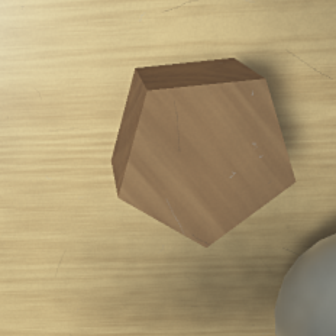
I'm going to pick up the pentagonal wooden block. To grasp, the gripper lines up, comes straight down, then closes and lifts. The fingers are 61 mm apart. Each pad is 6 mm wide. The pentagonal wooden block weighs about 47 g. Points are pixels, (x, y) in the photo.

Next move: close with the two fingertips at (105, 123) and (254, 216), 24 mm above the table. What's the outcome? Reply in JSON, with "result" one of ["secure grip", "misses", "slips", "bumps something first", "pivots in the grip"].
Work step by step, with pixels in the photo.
Way in: clear.
The fingers overlap it by 17 mm from their tips.
Width at the pads: 43 mm
Once gripped, the pads press on it about 20° from head-on.
Weight: about 47 g
Center of mass: (194, 144), 9 mm horizontally from the middle of where it's gripped
The pads can hold that.
Answer: {"result": "secure grip"}
